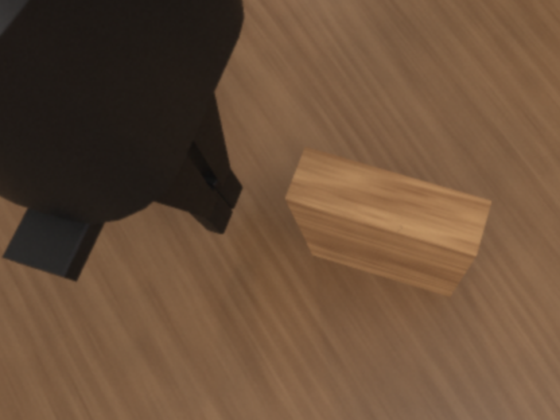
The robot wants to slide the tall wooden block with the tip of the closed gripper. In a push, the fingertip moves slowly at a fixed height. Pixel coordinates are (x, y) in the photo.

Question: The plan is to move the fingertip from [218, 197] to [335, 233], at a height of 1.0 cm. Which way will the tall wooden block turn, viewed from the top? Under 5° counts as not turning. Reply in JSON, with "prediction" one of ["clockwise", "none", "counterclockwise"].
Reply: {"prediction": "none"}
